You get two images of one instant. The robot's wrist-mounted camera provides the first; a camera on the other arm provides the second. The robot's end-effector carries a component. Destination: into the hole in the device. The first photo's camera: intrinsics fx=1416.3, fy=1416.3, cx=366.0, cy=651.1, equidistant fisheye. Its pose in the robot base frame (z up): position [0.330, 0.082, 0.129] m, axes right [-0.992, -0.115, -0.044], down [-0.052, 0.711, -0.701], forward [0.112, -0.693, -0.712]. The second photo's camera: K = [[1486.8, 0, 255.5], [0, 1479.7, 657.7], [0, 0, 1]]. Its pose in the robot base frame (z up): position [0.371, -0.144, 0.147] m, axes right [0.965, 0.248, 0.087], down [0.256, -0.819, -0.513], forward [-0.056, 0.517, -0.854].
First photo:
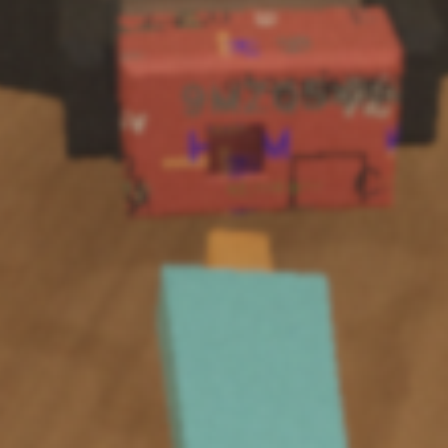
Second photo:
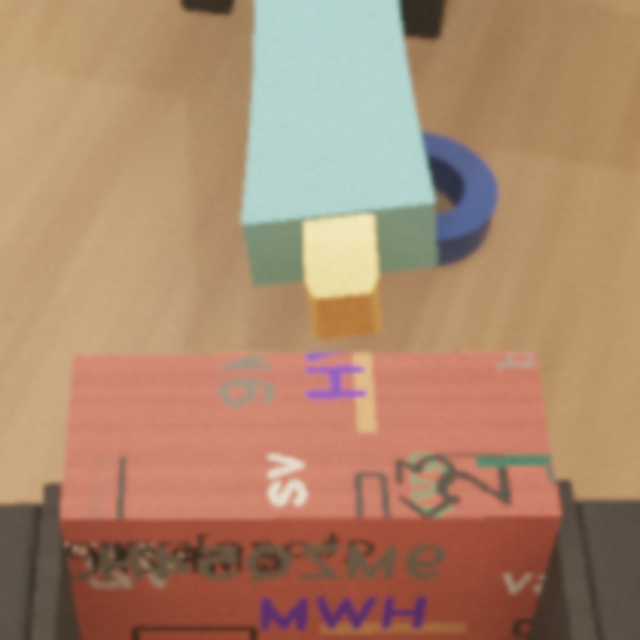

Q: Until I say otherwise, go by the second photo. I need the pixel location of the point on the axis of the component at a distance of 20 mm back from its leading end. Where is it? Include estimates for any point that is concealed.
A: (336, 173)

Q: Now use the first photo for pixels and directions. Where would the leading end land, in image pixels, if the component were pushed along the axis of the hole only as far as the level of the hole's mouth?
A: (224, 176)

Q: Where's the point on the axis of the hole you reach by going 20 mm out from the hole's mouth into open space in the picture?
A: (249, 233)

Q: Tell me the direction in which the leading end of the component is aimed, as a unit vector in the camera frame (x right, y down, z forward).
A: [-0.14, -0.76, 0.64]

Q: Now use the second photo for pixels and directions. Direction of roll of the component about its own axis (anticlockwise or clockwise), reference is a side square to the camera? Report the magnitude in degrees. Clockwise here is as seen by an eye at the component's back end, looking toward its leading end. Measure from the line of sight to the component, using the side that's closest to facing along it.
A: Clockwise, 2 degrees

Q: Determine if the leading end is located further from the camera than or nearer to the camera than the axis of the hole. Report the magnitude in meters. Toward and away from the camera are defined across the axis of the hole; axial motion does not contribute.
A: Further, 0.0034 m

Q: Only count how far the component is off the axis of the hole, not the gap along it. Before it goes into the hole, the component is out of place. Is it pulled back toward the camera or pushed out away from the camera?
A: Pushed out

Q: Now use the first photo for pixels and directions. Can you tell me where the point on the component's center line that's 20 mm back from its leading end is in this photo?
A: (247, 360)

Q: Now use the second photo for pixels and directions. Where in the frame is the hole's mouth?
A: (338, 451)

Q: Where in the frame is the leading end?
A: (345, 316)

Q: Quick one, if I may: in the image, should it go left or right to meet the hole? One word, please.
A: left

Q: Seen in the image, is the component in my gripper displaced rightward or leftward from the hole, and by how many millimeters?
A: Rightward, 1.2 mm

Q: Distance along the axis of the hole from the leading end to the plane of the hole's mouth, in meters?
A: 0.0179 m

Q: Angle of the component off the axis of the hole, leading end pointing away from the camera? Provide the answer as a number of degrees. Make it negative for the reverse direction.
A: -3

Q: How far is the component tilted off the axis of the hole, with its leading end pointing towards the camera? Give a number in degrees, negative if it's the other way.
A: 3

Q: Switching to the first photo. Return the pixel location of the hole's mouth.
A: (236, 152)

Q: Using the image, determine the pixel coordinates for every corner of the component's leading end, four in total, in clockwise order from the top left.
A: (215, 230), (259, 233), (253, 269), (210, 266)

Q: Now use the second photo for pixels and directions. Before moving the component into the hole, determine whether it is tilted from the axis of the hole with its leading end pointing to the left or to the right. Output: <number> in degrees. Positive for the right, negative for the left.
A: 0

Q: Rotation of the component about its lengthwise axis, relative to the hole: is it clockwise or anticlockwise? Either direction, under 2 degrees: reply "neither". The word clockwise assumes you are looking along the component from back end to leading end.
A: Clockwise

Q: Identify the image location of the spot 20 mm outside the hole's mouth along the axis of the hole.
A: (328, 271)

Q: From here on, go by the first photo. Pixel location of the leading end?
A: (234, 249)

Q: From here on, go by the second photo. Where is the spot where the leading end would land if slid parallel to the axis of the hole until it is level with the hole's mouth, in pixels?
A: (354, 477)

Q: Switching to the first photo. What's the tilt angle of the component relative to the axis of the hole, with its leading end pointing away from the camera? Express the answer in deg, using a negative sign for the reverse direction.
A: -3

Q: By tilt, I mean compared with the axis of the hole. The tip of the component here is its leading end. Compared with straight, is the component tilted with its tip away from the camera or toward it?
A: It's tilted with its tip toward the camera.
